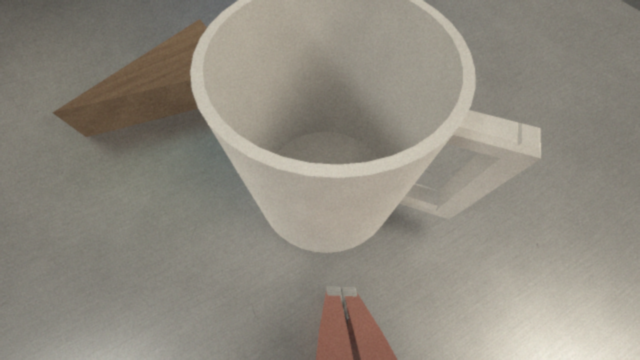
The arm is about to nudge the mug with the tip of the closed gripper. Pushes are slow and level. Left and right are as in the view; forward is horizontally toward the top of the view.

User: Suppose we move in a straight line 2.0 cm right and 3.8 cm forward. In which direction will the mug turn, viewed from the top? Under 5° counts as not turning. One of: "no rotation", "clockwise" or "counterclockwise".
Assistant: counterclockwise

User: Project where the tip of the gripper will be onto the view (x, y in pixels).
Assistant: (375, 221)

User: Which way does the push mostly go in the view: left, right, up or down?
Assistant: up

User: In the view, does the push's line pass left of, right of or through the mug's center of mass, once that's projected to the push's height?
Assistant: Right of it

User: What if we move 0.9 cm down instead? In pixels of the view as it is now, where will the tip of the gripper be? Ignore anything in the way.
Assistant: (339, 299)

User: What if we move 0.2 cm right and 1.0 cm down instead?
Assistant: (342, 299)

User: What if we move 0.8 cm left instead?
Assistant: (323, 298)

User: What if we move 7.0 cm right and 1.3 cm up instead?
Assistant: (504, 298)

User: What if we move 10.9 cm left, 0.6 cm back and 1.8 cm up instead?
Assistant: (73, 315)

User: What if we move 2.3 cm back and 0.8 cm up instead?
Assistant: (343, 359)
